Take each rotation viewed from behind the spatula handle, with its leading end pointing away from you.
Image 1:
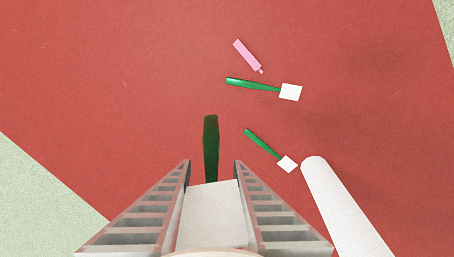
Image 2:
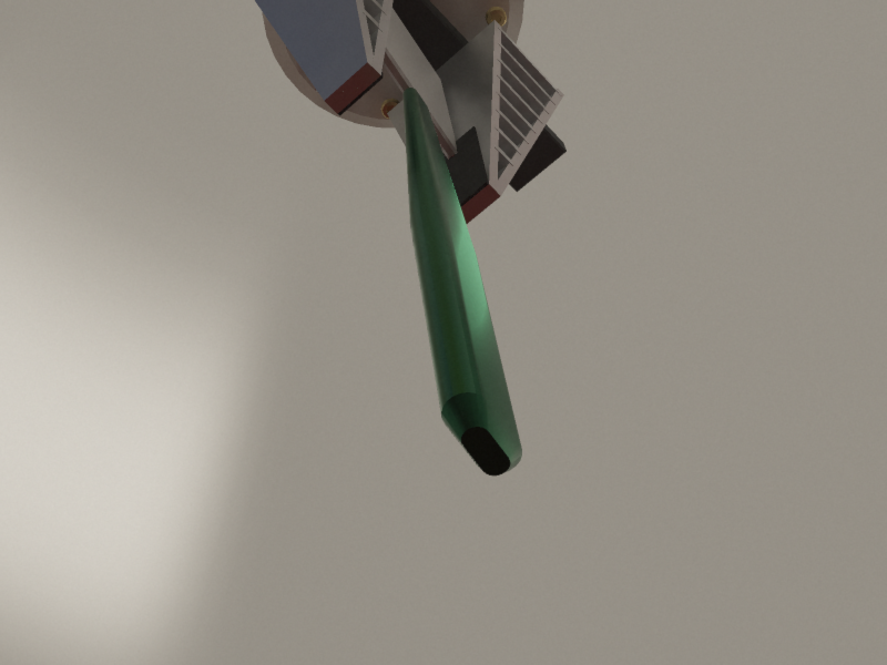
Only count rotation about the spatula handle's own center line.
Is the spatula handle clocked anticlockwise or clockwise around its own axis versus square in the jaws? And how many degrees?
10 degrees anticlockwise
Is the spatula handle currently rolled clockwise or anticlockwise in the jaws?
anticlockwise
